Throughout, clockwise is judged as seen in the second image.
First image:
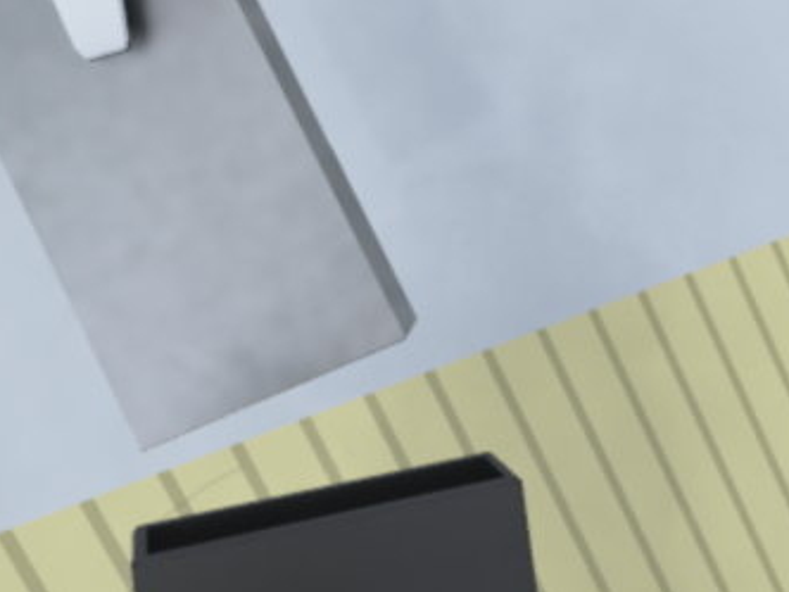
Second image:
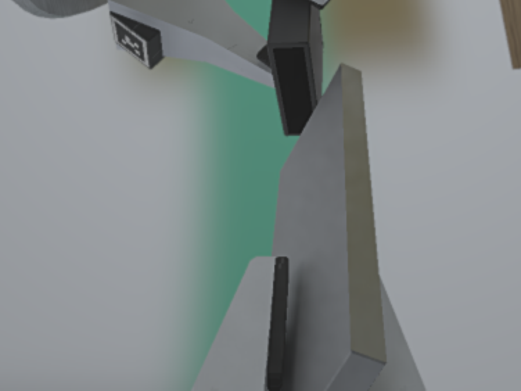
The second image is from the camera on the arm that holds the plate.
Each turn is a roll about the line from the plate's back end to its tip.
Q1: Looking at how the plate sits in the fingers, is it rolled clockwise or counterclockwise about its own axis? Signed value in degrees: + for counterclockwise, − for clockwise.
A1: -25.2
